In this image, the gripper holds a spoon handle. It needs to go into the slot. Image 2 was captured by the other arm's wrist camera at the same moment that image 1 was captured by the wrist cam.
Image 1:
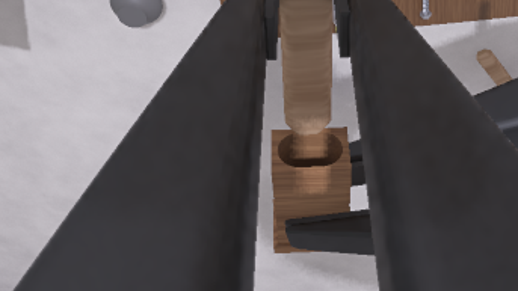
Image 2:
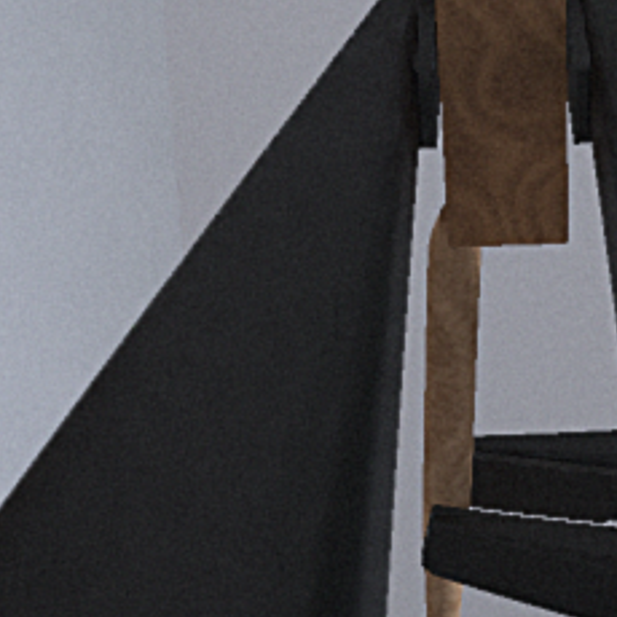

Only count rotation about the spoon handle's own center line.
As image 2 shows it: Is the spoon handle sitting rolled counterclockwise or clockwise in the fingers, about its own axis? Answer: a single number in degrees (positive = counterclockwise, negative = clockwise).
-4
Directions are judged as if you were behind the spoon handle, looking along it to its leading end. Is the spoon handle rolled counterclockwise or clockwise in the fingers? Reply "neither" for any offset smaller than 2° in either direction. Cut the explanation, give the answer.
counterclockwise
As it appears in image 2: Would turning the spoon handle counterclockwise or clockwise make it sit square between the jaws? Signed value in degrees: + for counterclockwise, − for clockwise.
+4
